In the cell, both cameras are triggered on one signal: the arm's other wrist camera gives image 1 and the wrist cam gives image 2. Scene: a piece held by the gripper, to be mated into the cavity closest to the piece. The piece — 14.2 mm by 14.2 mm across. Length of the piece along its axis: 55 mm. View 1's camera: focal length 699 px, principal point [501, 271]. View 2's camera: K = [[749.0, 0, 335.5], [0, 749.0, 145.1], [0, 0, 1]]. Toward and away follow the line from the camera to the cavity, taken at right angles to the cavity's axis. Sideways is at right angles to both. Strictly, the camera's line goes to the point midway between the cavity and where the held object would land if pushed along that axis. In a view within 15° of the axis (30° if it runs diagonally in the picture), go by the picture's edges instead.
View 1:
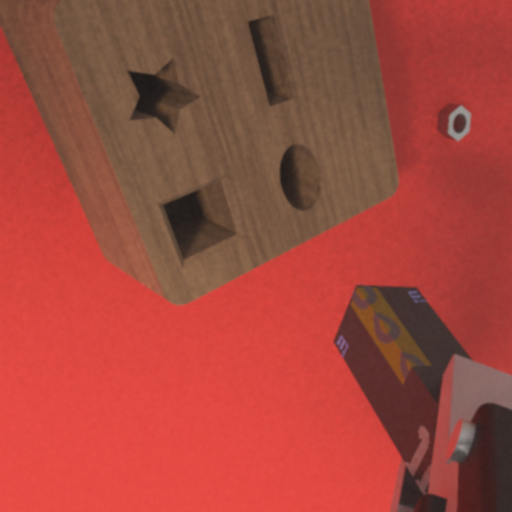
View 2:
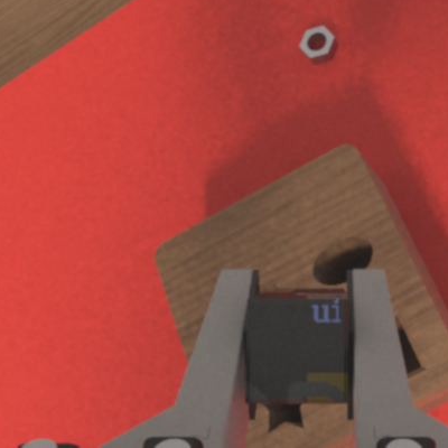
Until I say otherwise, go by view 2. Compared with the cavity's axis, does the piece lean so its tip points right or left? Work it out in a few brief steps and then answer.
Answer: Tip at [310, 322]
50 mm back along its center line: [298, 347]
If it were straight, that would be at [202, 276]
The difference has a component of 90.4 px right
At about 6.27 px/mm, that's 90.4 / 6.27 = 14.4 mm
Its back end leans asin(14.4 / 50) = 17° that way, so its tip points left
=> left
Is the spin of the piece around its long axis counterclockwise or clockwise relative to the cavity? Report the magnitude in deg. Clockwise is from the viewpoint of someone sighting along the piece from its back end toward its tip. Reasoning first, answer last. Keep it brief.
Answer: Across its tip, its midline runs from [279, 322] to [341, 322]
Matched to the cavity, that would run from [282, 336] to [338, 309]
So it's rolled about 26° clockwise
=> 26° clockwise
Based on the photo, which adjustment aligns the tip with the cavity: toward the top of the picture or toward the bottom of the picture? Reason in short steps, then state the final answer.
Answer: Tip at [310, 322], cavity at [383, 352]
Gap along the axis ≈ 68.1 mm
Pushed straight in, it lands at [386, 355]
Its miss has a component of 3.0 px toward the bottom of the picture
Scale that way ≈ 3.55 px/mm
Offset = 3.0 / 3.55 = 0.8 mm
=> up
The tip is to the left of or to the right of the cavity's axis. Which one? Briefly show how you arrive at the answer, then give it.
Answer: Tip at [310, 322], cavity at [383, 352]
Gap along the axis ≈ 68.1 mm
Pushed straight in, it lands at [386, 355]
Its miss has a component of 2.7 px right
Scale that way ≈ 3.34 px/mm
Offset = 2.7 / 3.34 = 0.8 mm
=> right
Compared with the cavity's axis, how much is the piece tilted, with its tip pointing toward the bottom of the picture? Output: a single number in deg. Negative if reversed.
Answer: -12
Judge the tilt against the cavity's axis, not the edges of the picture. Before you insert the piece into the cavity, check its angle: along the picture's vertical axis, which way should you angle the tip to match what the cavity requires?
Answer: Down
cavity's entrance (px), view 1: [205, 221]
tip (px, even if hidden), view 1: [374, 312]
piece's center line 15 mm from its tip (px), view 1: [406, 359]
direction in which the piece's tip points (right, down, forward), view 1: [-0.53, -0.57, 0.63]
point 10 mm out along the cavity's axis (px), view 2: [375, 348]
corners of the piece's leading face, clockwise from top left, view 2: [280, 291], [341, 291], [341, 354], [279, 354]
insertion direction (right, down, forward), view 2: [0.29, 0.35, 0.89]
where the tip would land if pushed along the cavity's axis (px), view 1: [201, 224]
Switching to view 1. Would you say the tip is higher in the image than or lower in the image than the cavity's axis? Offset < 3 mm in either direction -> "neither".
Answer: neither
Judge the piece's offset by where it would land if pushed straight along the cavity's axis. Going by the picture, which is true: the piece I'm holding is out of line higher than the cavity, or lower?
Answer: lower
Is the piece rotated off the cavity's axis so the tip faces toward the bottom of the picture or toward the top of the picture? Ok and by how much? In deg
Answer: 21° up
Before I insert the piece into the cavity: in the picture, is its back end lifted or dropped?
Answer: Dropped
